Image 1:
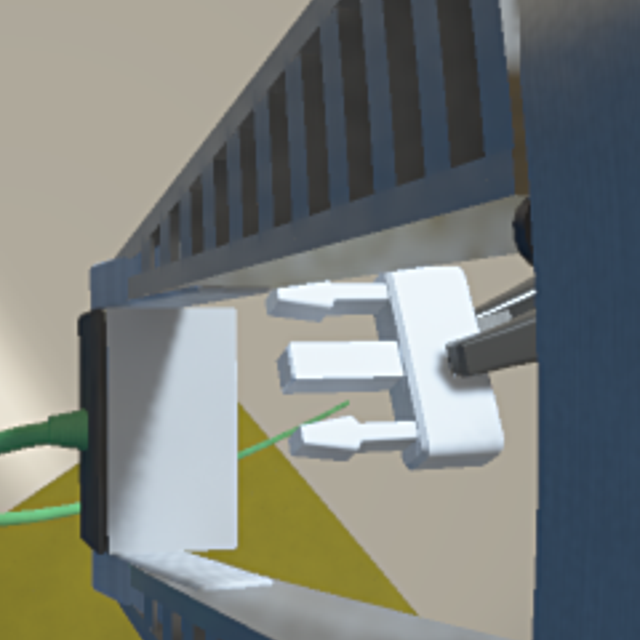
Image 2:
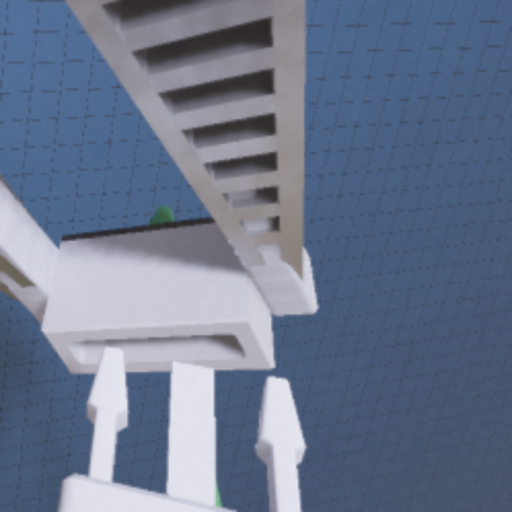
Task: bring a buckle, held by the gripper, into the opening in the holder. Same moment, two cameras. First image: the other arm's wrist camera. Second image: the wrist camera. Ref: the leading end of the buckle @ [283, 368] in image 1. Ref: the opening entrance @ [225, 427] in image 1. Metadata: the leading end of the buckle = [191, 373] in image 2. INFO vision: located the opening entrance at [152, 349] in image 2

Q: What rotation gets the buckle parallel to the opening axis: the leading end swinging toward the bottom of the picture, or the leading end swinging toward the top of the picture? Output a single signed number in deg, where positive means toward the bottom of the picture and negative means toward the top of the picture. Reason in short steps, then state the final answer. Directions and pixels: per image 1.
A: Leading end at [283, 368]
30 mm back along its center line: [442, 365]
If it were straight, that would be at [443, 366]
The difference has a component of 1.7 px toward the top of the picture
At about 5.78 px/mm, that's 1.7 / 5.78 = 0.3 mm
Its back end leans asin(0.3 / 30) = 1° that way, so its leading end points toward the bottom of the picture
Answer: -1

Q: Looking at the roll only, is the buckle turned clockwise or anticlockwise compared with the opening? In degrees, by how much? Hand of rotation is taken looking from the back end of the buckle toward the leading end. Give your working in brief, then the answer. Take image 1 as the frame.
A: Across its leading end, its midline runs from [270, 291] to [297, 450]
Matched to the opening, that would run from [281, 282] to [285, 455]
So it's rolled about 23° clockwise
Answer: Clockwise, 23 deg

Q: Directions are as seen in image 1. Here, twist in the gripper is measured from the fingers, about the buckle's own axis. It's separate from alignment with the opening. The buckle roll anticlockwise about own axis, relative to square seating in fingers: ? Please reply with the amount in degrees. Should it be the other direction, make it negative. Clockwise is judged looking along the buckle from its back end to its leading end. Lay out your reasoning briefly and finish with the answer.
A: Across its leading end, its midline runs from [270, 291] to [297, 450]
Square in the fingers, that would run from [283, 282] to [283, 454]
So it's rolled about 27° clockwise
Answer: -27

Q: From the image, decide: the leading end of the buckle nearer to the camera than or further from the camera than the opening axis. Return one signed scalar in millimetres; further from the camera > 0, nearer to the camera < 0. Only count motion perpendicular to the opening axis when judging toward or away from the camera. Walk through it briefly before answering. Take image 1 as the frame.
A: Image 1: leading end at [283, 368], opening at [225, 427]
Image 2: leading end at [191, 373], opening at [152, 349]
Let g be the gap along the axis, d the offset away from image 1's camera, and s the offset downward in image 1
s ≈ -9.5 mm
In image 1 it looks 9.9 mm out along the axis: 0.96 g - 0.29 d - 0.01 s = 9.9
In image 2 it looks 2.4 mm out along the axis: 0.85 g + 0.49 d + 0.2 s = 2.4
Solving: g = 8.4 mm, d = -5.9 mm
Answer: -5.9

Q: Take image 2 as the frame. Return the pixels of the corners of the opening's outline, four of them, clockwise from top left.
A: [64, 341], [235, 333], [248, 358], [79, 363]

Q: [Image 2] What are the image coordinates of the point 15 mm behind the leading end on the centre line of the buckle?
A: [190, 471]

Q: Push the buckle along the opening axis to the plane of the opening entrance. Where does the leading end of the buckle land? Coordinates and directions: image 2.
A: [193, 327]

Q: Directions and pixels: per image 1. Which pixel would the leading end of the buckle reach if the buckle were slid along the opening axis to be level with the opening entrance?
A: [235, 369]
